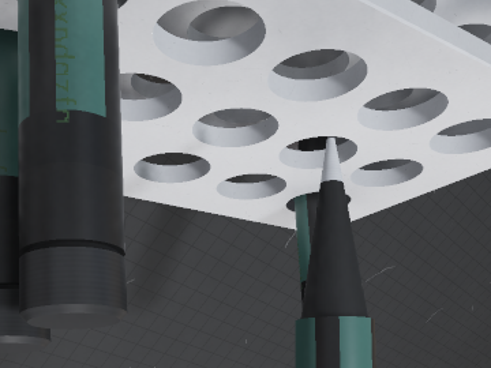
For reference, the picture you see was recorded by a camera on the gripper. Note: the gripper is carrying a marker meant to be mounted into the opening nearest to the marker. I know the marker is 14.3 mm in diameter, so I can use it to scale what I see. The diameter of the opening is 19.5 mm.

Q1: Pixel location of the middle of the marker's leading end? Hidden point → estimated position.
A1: (330, 139)
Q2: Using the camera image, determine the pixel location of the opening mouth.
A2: (317, 77)
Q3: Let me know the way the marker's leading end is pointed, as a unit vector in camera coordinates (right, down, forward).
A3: [0.00, -0.99, 0.10]
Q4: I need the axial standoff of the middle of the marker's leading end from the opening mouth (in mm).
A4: 14.6 mm
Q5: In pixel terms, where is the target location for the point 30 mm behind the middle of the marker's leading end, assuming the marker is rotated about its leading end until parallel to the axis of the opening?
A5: (344, 296)
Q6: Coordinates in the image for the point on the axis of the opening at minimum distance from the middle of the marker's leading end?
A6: (323, 147)
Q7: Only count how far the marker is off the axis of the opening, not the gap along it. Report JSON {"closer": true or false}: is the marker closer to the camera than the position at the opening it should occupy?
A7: {"closer": true}
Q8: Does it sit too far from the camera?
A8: No.
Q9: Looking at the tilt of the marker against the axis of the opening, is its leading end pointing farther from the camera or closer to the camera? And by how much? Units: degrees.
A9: Closer, 3 deg
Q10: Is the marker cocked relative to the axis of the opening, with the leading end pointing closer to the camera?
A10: Yes
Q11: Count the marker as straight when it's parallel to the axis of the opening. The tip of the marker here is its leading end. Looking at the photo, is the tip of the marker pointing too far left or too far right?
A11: It's pointing too far right.
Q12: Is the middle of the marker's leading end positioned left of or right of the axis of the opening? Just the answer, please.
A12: Right
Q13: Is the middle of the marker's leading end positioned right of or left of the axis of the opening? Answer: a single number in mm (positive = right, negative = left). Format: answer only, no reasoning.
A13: +1.6
